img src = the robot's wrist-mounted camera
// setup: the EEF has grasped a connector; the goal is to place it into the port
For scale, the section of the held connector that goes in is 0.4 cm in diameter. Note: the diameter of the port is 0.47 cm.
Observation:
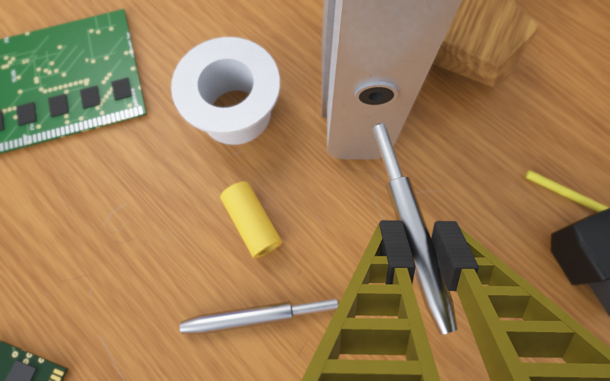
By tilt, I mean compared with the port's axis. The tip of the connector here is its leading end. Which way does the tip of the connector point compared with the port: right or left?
Left
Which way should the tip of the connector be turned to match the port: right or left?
Right
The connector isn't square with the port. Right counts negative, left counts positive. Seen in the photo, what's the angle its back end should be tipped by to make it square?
15°
